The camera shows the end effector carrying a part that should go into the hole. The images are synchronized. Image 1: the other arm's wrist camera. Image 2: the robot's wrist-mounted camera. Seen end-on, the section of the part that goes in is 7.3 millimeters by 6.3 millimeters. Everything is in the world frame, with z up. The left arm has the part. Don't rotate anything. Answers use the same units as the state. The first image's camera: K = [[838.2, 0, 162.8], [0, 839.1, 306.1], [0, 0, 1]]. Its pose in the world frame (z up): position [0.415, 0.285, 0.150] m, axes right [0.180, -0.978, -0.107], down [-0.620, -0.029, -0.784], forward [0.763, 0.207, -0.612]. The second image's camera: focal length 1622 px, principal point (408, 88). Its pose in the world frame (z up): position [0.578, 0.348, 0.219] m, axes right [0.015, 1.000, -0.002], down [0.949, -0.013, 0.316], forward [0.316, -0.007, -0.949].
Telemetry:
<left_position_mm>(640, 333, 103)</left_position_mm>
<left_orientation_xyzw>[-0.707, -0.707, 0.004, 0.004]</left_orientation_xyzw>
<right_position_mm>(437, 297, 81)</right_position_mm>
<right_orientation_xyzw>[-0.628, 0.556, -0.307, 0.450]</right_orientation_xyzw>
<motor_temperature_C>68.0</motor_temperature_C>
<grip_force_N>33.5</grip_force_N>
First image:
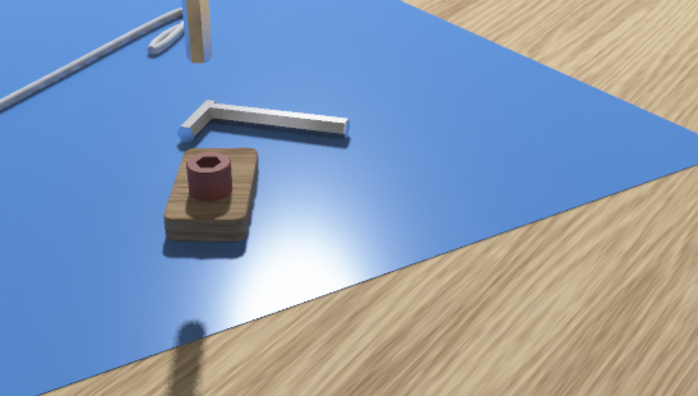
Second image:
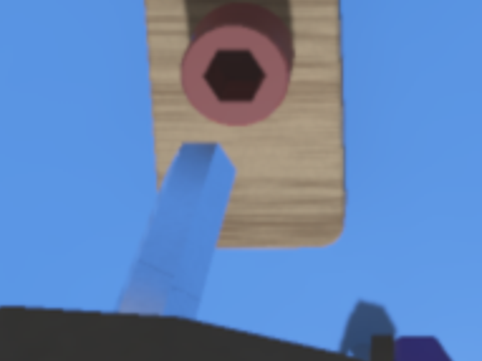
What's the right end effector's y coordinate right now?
297 mm
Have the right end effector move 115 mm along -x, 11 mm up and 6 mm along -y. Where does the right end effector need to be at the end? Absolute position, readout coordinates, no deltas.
(322, 291, 92)
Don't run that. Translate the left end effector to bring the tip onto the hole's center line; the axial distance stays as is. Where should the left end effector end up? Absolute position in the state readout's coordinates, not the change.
(640, 333, 103)
